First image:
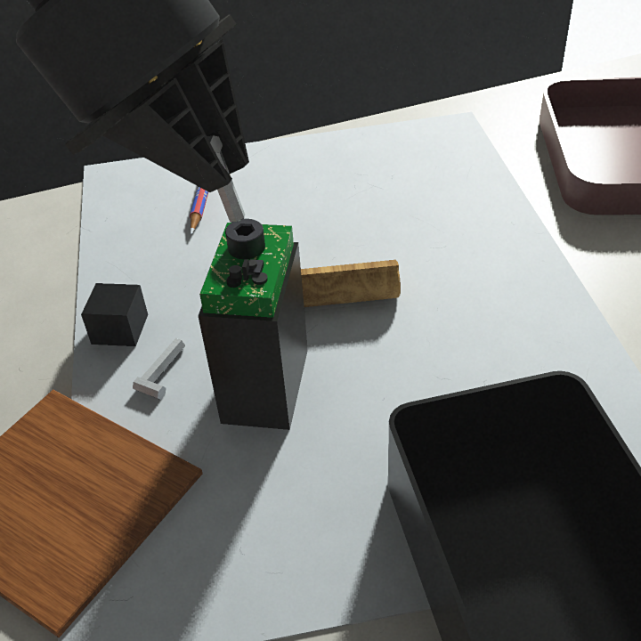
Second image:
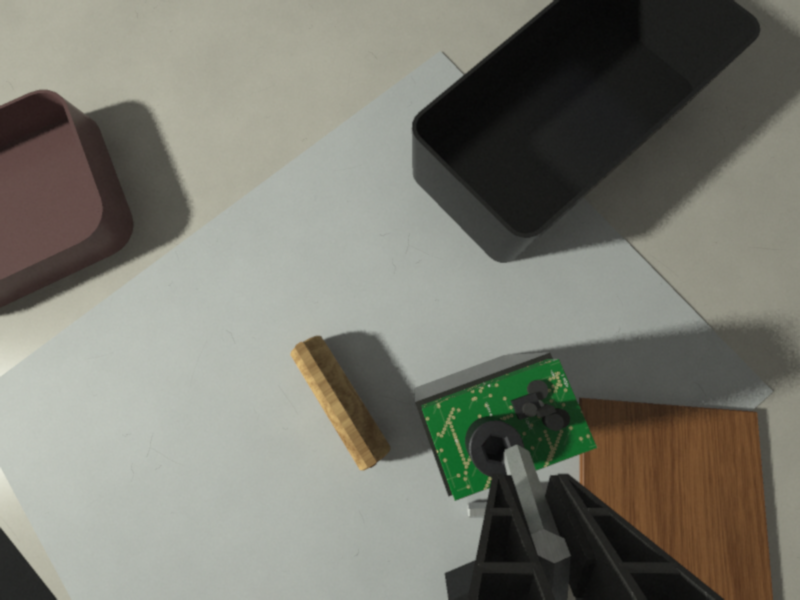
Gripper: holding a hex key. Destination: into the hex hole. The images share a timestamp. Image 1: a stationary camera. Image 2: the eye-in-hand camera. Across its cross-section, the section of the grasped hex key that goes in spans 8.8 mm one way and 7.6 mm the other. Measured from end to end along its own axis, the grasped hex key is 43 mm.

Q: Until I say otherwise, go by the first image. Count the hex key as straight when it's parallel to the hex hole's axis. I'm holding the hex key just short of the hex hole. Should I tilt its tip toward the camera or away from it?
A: Away from the camera.
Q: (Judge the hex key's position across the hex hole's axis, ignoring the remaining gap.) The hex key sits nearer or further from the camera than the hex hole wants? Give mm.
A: Nearer, 3.4 mm.
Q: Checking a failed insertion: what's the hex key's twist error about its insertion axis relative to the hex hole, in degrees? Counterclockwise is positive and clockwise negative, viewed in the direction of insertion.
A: -20°
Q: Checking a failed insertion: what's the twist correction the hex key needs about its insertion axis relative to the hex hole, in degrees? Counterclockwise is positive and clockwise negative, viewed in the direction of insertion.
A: 20°
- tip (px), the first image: (237, 219)
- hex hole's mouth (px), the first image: (244, 229)
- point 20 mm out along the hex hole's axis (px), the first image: (239, 196)
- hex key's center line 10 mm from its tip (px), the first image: (230, 200)
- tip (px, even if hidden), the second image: (516, 455)
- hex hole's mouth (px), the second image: (497, 449)
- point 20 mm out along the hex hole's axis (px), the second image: (512, 465)
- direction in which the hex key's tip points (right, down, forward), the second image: [0.14, -0.18, 0.97]
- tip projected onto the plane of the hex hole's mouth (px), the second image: (508, 448)
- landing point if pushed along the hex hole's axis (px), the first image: (240, 234)
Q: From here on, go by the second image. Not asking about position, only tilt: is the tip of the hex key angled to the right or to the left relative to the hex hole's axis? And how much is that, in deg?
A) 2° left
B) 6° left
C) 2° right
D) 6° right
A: D
